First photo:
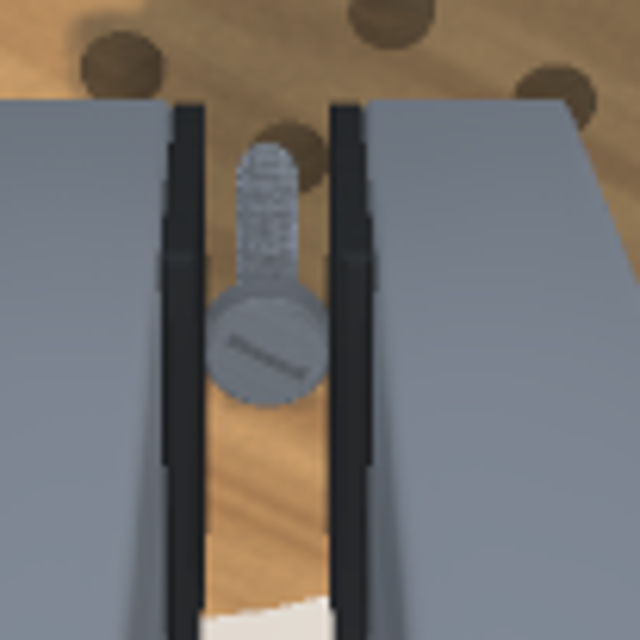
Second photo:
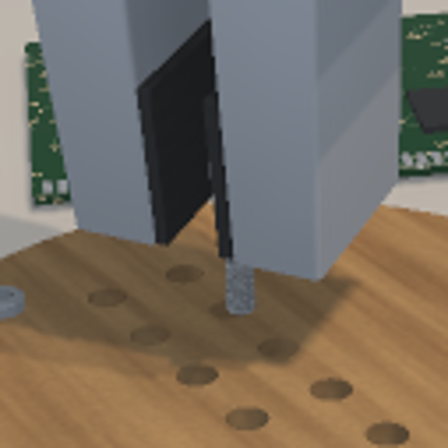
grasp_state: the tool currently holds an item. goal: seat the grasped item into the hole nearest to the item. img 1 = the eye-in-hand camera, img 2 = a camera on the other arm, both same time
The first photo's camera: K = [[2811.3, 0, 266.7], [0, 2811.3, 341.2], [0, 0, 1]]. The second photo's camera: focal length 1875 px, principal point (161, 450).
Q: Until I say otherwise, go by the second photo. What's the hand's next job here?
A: Shift the item 1.1 mm left. Then slide it straight in.
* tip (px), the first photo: (267, 168)
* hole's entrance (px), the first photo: (288, 159)
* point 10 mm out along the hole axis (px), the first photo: (289, 263)
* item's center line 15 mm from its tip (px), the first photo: (267, 331)
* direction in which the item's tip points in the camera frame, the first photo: [0.00, -0.54, 0.84]
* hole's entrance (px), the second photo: (229, 309)
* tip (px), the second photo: (241, 308)
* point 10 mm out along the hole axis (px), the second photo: (227, 221)
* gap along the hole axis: 0.1 mm
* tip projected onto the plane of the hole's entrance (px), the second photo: (241, 309)
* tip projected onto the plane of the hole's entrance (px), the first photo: (267, 167)
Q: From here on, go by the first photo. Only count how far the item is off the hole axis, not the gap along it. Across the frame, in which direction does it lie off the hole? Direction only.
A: left
